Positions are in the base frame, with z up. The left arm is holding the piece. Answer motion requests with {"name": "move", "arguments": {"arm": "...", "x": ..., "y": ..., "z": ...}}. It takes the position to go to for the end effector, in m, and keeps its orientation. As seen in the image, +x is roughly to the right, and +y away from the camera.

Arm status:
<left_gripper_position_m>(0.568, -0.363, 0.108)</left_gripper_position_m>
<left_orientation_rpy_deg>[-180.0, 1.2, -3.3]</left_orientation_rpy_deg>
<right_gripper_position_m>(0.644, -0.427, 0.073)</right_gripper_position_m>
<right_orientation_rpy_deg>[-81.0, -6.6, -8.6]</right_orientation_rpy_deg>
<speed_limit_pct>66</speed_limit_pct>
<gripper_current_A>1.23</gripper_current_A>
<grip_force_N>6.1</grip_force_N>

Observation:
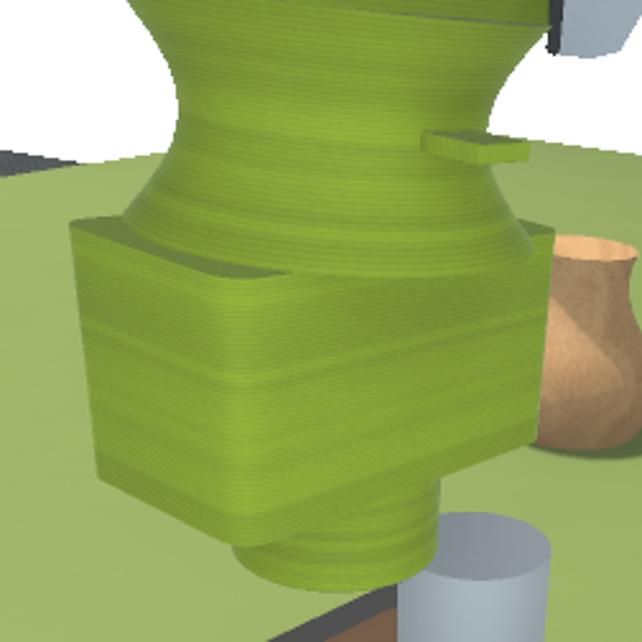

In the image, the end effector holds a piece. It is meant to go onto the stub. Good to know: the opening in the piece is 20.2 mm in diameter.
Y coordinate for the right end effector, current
-0.427
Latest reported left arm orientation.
[-180.0, 1.2, -3.3]
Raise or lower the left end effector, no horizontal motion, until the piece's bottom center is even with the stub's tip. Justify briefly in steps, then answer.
Now at (0.568, -0.363, 0.108)
Move by (0.000, 0.000, -0.001)
x: 0.568 + 0.000 = 0.568
y: -0.363 + 0.000 = -0.363
z: 0.108 - 0.001 = 0.107
So: {"name": "move", "arguments": {"arm": "left", "x": 0.568, "y": -0.363, "z": 0.107}}
